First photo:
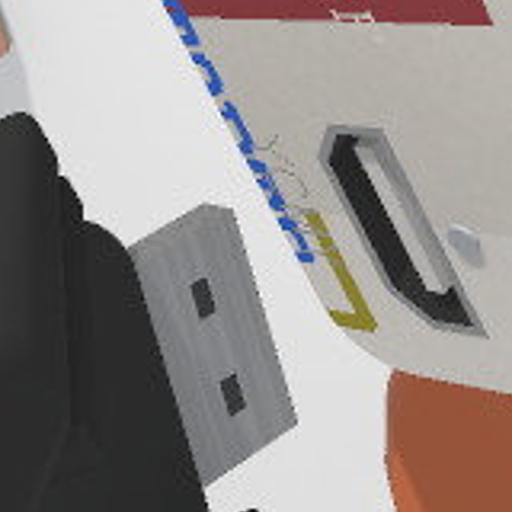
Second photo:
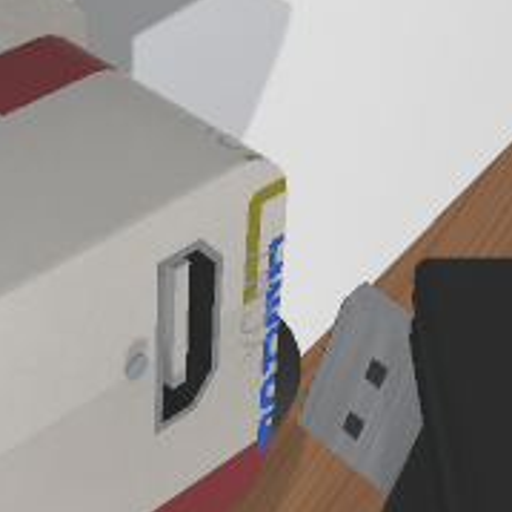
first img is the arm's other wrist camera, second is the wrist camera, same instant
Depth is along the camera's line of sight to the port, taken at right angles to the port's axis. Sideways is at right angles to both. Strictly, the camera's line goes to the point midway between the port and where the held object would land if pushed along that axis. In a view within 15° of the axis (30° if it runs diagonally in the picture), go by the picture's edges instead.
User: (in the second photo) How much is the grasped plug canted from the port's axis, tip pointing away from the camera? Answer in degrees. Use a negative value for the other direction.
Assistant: -15.5

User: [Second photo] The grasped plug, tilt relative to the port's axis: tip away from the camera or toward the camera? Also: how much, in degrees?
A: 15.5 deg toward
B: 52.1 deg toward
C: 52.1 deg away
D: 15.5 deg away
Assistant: A

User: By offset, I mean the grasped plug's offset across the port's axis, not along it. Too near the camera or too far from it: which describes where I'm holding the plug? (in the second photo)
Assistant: Too far from it.

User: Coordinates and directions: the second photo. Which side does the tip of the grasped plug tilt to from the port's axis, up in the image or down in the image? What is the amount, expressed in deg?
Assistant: Up, 4.2 deg

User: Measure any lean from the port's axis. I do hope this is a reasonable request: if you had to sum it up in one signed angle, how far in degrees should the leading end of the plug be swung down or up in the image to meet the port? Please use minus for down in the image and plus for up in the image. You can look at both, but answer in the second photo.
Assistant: -4.2°

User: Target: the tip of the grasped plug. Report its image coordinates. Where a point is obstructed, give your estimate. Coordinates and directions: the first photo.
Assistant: (243, 308)

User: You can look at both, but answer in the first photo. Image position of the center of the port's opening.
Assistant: (393, 228)

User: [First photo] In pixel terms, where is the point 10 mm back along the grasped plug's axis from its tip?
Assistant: (124, 382)

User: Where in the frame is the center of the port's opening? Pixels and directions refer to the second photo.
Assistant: (188, 332)

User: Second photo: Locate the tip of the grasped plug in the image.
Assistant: (335, 345)

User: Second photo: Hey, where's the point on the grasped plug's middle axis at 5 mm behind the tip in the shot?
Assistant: (391, 388)

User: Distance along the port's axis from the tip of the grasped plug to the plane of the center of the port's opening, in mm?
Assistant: 8.2 mm

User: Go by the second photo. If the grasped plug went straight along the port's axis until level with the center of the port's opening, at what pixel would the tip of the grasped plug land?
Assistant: (252, 290)

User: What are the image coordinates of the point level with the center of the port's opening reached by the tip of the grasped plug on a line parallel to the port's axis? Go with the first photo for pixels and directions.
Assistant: (311, 220)
